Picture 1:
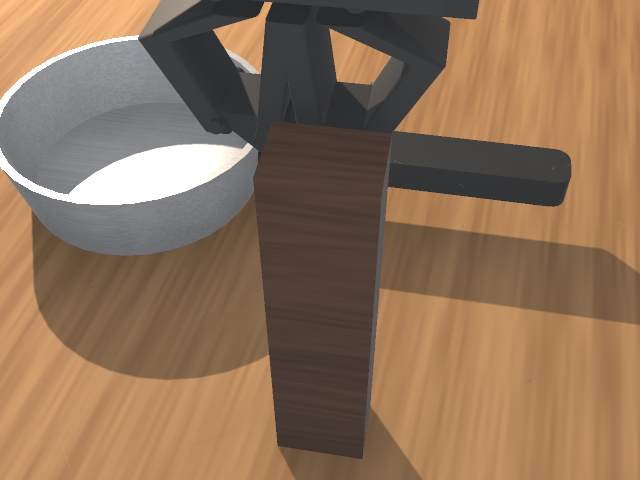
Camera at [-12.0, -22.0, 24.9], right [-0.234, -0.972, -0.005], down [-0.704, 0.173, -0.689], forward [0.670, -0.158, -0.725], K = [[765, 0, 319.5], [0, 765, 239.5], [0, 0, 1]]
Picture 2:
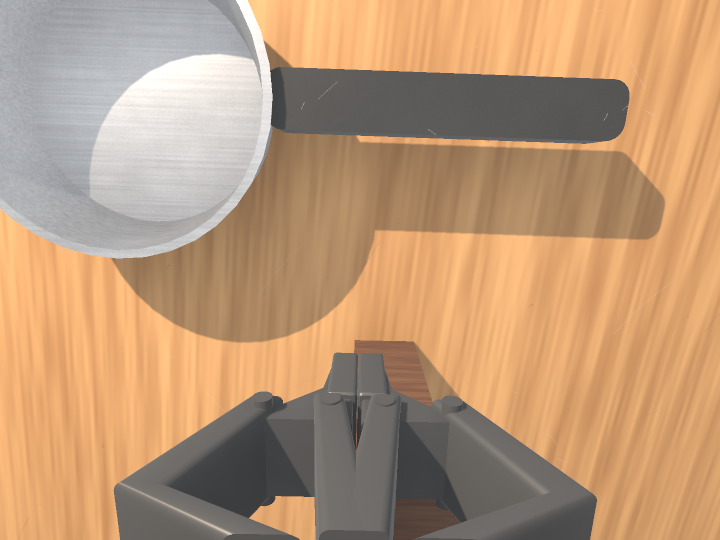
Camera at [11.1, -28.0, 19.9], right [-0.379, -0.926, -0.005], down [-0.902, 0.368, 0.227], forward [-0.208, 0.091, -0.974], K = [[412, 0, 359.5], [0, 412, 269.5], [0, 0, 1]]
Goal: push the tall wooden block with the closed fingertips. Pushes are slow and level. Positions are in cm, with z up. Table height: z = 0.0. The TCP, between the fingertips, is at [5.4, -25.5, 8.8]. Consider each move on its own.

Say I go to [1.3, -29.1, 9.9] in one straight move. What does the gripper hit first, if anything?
The tall wooden block

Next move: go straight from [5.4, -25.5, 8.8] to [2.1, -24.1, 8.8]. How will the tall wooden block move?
It starts to tip over.
